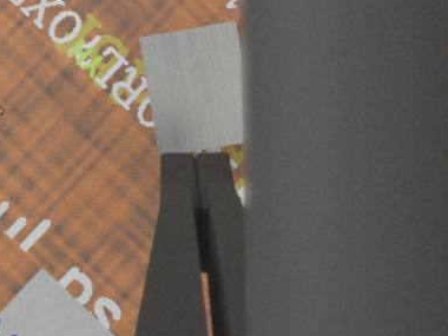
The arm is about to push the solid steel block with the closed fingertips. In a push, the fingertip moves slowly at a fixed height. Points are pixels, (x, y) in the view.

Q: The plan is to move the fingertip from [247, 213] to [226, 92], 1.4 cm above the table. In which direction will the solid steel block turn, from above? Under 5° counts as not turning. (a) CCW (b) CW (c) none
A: a
